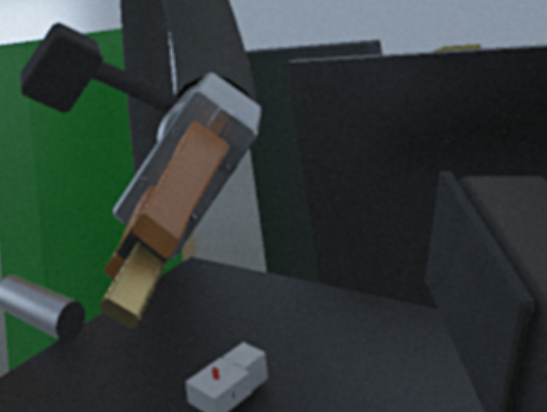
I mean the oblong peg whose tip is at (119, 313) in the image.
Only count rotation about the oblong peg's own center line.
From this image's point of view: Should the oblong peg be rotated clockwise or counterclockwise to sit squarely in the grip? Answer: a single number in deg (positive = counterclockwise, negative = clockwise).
-10
